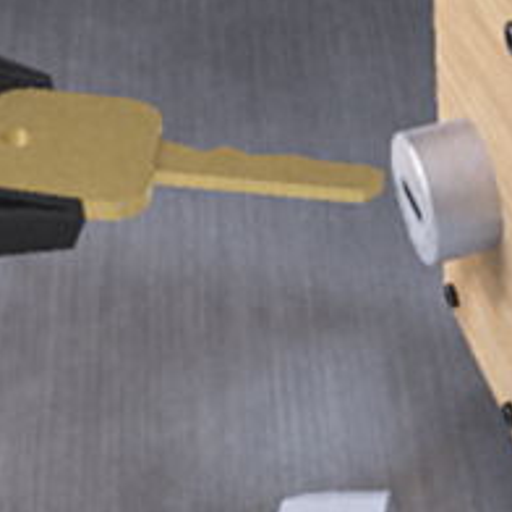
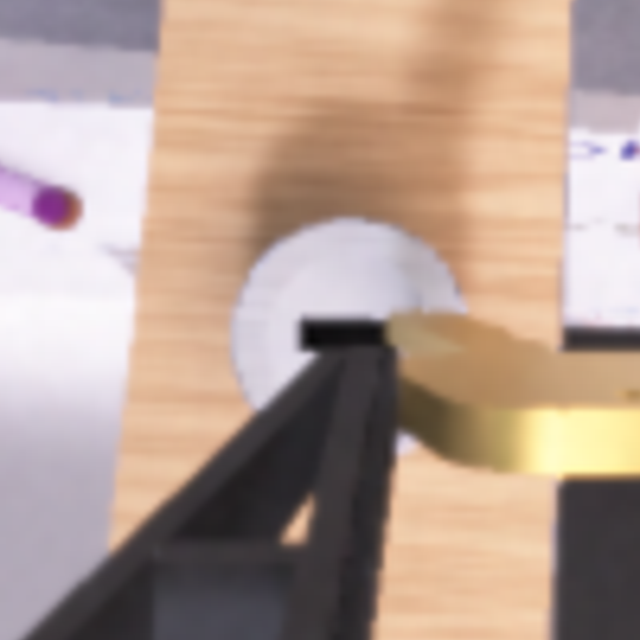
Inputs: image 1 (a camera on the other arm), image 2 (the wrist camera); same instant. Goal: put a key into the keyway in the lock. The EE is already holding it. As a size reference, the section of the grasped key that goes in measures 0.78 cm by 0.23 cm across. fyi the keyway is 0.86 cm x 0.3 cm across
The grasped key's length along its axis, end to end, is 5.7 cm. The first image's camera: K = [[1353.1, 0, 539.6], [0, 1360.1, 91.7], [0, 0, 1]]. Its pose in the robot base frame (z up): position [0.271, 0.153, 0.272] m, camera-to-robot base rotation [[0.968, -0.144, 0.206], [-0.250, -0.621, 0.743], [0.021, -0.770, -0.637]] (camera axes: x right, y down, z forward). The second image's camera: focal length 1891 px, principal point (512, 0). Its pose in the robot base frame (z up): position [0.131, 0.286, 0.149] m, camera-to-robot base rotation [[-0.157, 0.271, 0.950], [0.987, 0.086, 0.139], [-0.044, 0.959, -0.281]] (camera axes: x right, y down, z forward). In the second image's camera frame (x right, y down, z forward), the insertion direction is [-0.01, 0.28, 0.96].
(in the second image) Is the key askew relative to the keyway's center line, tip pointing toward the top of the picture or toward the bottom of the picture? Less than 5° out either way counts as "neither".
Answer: up
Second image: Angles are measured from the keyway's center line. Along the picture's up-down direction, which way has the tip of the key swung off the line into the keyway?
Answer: Upward
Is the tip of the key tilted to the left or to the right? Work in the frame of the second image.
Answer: The tip is tilted to the left.
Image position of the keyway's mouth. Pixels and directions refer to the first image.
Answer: (412, 200)
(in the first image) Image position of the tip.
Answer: (383, 182)
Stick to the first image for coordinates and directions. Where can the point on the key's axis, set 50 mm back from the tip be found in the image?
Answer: (34, 148)
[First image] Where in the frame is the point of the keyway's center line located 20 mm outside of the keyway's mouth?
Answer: (279, 237)
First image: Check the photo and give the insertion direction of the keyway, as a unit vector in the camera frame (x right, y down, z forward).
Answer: [0.92, -0.23, 0.31]
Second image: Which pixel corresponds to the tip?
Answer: (424, 323)
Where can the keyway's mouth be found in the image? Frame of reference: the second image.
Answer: (349, 335)
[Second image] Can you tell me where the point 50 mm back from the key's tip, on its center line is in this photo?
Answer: (635, 419)
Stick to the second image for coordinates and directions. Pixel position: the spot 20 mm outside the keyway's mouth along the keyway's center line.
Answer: (328, 305)
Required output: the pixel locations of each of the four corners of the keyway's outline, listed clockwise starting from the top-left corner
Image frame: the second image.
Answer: (299, 315), (401, 319), (398, 356), (296, 351)
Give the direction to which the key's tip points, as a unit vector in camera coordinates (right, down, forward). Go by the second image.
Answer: [-0.29, 0.05, 0.96]
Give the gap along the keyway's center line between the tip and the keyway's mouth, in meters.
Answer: 0.0025 m
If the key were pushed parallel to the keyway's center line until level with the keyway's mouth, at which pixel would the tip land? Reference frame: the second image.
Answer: (426, 326)
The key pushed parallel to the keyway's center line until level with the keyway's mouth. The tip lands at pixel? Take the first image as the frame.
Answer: (398, 177)
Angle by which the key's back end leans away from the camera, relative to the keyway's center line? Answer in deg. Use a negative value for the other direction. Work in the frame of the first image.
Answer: 4
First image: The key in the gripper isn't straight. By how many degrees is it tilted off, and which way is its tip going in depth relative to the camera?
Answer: 4°, tip toward the camera
